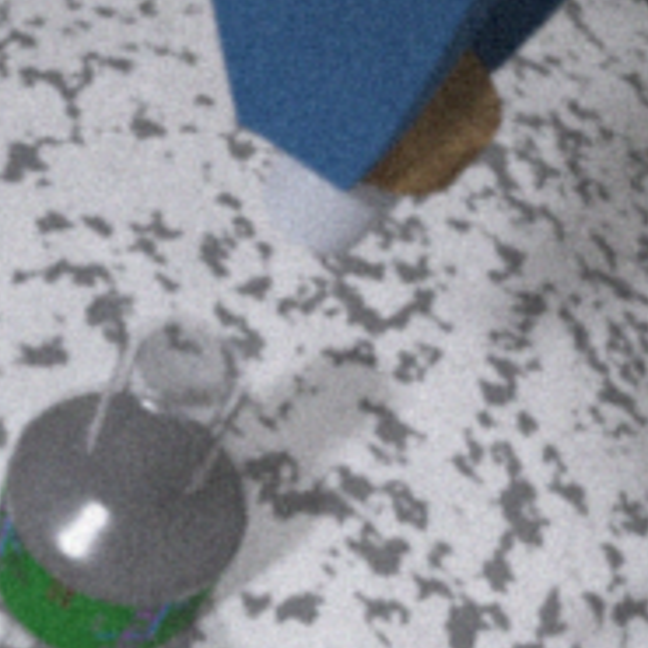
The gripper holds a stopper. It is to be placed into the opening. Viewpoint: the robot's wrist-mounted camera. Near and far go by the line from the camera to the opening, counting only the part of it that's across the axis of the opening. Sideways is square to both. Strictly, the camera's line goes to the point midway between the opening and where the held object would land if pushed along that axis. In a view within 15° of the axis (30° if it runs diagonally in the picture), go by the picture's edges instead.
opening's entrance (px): (187, 365)
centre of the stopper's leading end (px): (315, 208)
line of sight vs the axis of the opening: 38 deg
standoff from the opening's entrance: 52.2 mm
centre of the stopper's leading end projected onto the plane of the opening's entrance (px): (213, 399)
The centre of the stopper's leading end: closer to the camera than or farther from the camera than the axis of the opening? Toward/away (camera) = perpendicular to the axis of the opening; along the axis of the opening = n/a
closer
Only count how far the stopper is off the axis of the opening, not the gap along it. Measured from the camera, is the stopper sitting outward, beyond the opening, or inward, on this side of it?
Inward
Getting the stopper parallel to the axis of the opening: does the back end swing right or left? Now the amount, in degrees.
left, 4 deg
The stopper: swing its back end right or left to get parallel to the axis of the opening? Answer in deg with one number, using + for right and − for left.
-4
